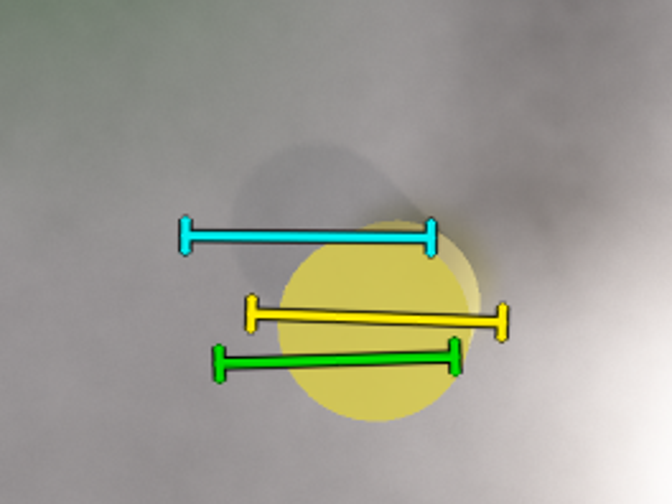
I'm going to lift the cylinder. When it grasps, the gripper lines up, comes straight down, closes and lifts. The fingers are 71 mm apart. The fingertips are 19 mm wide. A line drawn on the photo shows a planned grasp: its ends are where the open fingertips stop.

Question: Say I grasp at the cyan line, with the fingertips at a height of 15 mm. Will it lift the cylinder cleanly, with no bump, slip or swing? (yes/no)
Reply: no
